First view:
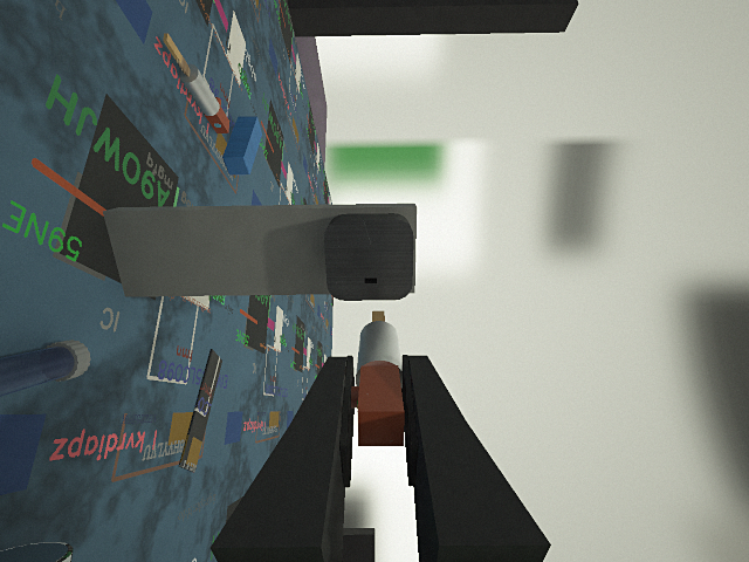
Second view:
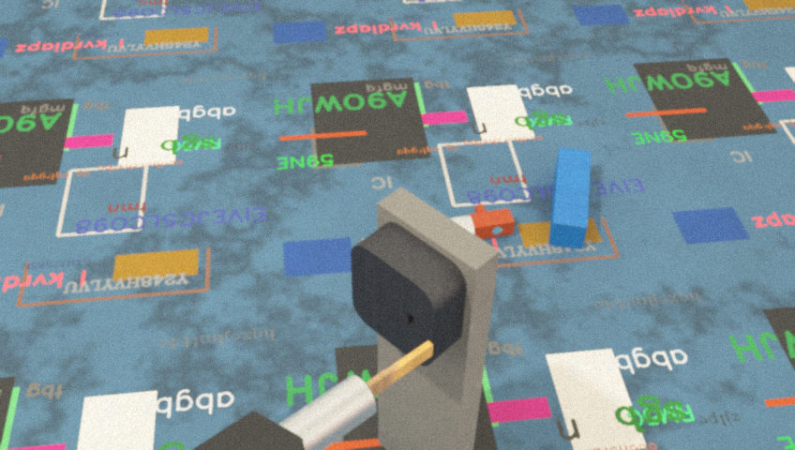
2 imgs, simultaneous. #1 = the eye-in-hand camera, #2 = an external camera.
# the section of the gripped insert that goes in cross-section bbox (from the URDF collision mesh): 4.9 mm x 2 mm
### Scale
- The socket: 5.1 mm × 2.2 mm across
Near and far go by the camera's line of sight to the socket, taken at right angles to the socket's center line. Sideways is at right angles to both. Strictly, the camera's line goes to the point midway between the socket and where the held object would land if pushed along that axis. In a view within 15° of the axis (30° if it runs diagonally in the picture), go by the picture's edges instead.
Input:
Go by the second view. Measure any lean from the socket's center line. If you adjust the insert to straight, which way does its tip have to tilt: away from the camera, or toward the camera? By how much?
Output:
Away from the camera, 3 degrees

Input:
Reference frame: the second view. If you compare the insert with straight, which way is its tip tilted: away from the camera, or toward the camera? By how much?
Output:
Toward the camera, 3 degrees

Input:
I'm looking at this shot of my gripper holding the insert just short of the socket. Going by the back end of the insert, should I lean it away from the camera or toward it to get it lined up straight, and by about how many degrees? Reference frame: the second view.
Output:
Toward the camera, 3°

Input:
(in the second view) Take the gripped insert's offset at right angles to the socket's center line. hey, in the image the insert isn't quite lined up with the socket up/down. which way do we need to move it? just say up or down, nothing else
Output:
up

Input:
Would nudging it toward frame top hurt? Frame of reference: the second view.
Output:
No

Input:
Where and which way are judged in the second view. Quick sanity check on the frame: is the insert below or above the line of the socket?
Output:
Below

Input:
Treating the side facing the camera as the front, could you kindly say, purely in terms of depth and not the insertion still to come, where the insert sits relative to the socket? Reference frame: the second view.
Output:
In front of it

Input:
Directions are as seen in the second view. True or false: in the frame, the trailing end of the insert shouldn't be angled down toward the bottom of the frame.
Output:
False

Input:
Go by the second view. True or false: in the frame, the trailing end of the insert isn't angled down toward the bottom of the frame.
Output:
True

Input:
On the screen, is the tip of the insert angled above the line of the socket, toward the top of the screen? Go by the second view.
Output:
No
